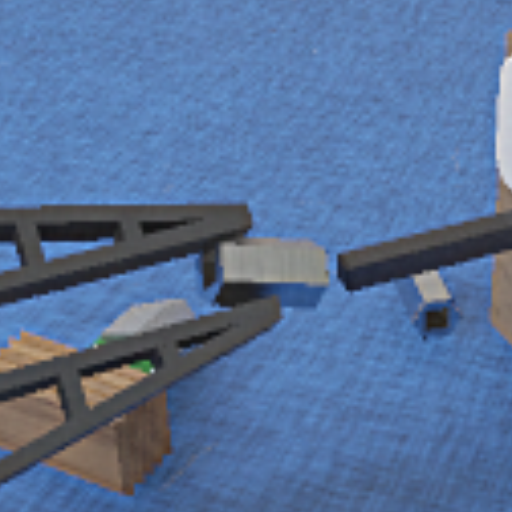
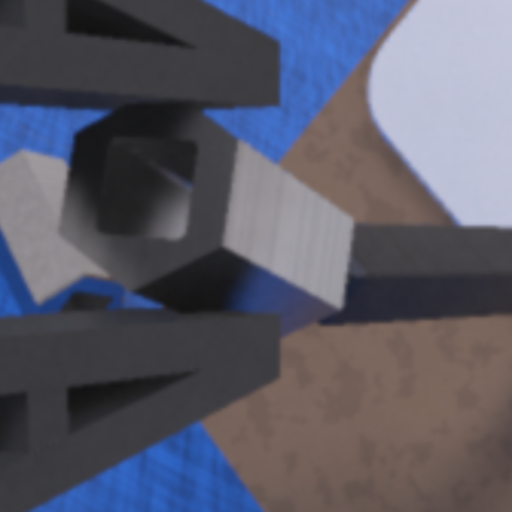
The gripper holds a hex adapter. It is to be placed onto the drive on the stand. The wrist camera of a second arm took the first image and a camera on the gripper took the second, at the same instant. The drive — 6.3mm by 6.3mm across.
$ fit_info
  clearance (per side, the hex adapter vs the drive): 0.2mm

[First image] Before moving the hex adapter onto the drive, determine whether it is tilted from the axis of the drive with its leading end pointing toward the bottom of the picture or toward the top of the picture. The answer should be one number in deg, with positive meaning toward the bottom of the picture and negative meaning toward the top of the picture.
15

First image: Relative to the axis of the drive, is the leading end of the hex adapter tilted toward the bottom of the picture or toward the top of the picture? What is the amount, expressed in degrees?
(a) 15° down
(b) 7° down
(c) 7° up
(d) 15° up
a

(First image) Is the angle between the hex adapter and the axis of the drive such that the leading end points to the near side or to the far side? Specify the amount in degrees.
12° to the far side

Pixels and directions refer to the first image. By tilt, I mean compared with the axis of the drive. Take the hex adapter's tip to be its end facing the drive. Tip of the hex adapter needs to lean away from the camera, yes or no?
No

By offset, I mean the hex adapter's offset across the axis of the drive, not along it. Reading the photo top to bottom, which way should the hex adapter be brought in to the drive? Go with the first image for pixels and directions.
Toward the bottom

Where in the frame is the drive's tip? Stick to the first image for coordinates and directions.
(341, 273)

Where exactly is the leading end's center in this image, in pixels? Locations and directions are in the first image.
(313, 274)

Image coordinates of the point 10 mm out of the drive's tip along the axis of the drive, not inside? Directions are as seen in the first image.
(296, 285)

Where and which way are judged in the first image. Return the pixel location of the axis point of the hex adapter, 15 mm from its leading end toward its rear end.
(247, 271)

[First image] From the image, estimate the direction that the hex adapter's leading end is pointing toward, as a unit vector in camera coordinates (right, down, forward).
[0.86, 0.05, 0.51]

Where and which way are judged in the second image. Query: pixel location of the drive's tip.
(317, 274)

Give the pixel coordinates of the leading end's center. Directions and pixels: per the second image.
(275, 259)

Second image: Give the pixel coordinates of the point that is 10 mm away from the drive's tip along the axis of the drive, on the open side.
(243, 275)

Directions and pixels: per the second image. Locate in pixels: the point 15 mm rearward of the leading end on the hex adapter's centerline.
(198, 216)

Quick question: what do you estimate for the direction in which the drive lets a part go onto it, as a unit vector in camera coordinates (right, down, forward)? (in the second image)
[0.61, -0.02, 0.79]

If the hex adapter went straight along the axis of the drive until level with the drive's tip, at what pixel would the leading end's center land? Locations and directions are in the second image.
(317, 259)

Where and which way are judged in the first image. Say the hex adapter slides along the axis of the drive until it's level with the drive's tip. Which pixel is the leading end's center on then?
(339, 267)
